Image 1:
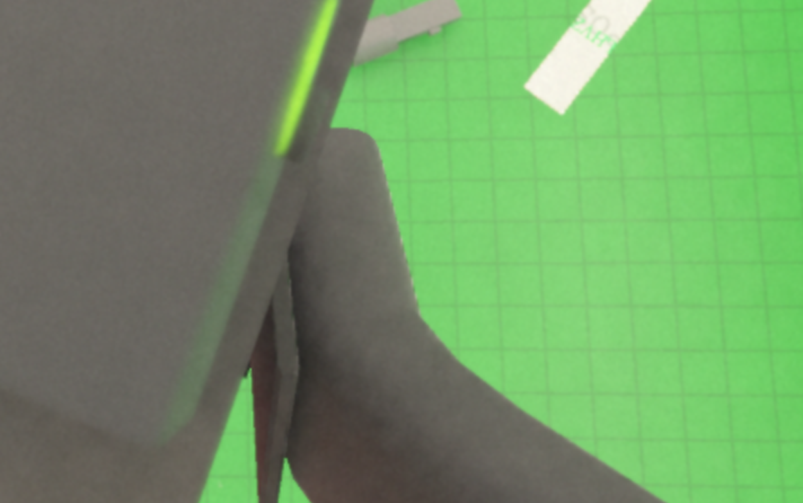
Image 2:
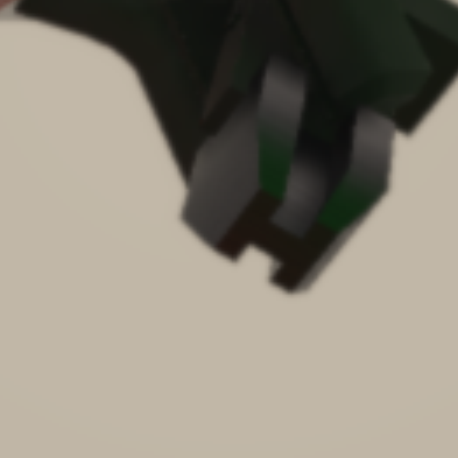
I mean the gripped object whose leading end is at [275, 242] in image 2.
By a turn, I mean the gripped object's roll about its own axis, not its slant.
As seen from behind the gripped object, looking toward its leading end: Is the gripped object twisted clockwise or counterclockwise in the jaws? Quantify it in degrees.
Clockwise, 19.6°
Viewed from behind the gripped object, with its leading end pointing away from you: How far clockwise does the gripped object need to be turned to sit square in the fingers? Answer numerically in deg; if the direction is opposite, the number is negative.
-19.6
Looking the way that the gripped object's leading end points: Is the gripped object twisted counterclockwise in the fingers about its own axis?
No
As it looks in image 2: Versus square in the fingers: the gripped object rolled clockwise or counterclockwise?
Counterclockwise
